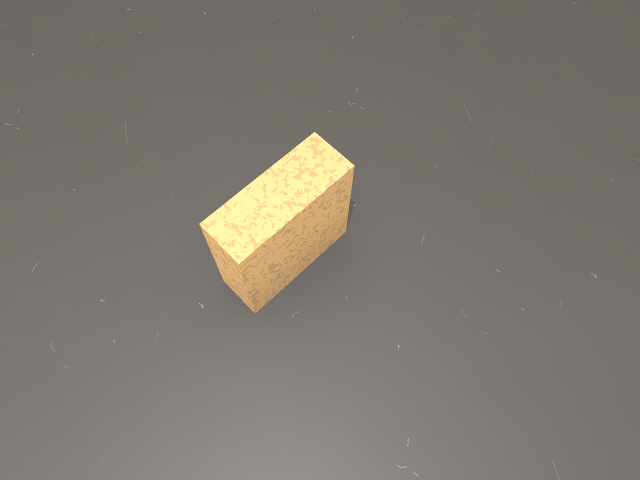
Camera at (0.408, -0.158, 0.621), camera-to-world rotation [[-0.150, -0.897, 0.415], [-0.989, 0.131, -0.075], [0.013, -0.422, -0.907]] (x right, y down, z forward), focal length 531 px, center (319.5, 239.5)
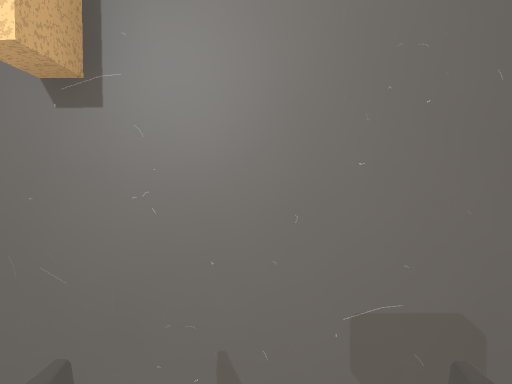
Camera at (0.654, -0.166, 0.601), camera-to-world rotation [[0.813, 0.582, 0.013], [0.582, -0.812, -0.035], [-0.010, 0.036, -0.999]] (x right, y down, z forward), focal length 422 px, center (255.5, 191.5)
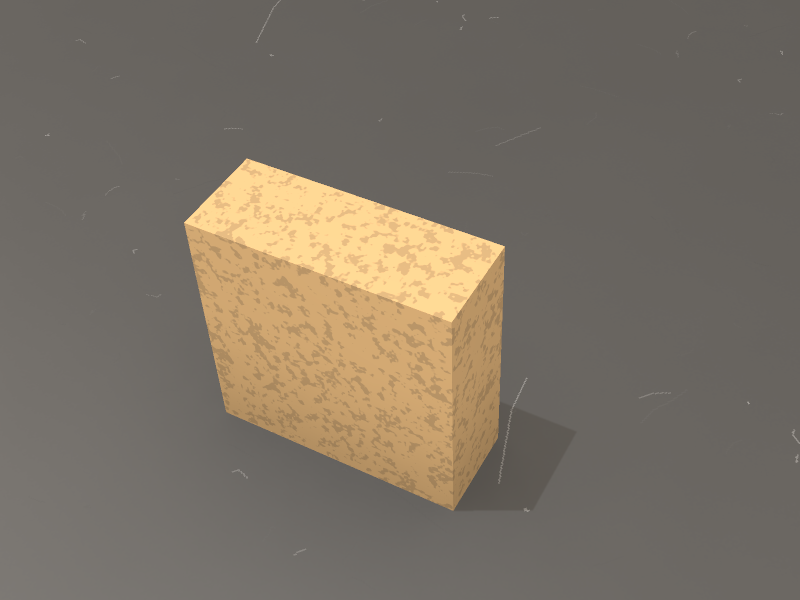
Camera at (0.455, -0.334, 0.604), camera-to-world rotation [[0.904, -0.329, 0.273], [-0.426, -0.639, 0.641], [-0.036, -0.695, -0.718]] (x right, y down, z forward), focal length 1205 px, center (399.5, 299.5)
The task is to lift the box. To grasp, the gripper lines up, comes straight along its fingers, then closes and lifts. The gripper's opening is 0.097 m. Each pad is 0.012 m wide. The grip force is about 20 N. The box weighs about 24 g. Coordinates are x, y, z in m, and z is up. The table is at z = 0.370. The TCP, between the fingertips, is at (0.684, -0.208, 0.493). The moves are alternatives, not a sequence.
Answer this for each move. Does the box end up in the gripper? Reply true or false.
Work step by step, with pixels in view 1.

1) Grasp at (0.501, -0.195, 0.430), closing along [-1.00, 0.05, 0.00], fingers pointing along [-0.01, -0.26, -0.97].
Open fingertips: (355, 123) and (388, 337)
Their height above the table: 0.060 m
Way in: clear.
The fingers overlap it by 0.006 m from their tips.
They only catch its edge, so the first finger pushes it aside.
Answer: false

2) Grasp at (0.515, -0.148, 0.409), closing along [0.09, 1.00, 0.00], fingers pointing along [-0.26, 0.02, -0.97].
Open fingertips: (146, 232) and (364, 221)
Their height above the table: 0.039 m
Way in: clear.
The fingers overlap it by 0.027 m from their tips.
Width at the pads: 0.051 m
Once gripped, the pads press on it head-on.
Weight: about 24 g
Center of mass: (283, 228)
The pads can hold that.
Answer: true

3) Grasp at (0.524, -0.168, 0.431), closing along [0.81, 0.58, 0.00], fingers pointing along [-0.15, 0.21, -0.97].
Open fingertips: (221, 111) and (381, 255)
Their height above the table: 0.061 m
Way in: clear.
The fingers overlap it by 0.004 m from their tips.
Width at the pads: 0.023 m
Once gripped, the pads press on it head-on.
Weight: about 24 g
Center of mass: (283, 228)
The pads can hold that.
Answer: true

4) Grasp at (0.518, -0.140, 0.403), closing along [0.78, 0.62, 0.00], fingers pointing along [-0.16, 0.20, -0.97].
Open fingertips: (169, 168) and (316, 300)
Their height above the table: 0.033 m
Way in: clear.
The fingers overlap it by 0.033 m from their tips.
Width at the pads: 0.029 m
Once gripped, the pads press on it head-on.
Weight: about 24 g
Center of mass: (283, 228)
The pads can hold that.
Answer: true

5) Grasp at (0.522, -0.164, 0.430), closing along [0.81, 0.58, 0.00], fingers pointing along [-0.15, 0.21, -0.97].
Open fingertips: (213, 117) and (371, 263)
Their height above the table: 0.060 m
Way in: clear.
The fingers overlap it by 0.005 m from their tips.
Width at the pads: 0.023 m
Once gripped, the pads press on it head-on.
Weight: about 24 g
Center of mass: (283, 228)
The pads can hold that.
Answer: true

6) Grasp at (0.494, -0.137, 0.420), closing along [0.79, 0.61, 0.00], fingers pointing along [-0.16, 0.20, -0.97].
Open fingertips: (155, 194) and (317, 347)
Their height above the table: 0.050 m
Way in: clear.
The fingers overlap it by 0.016 m from their tips.
Width at the pads: 0.023 m
Once gripped, the pads press on it head-on.
Weight: about 24 g
Center of mass: (283, 228)
The pads can hold that.
Answer: true
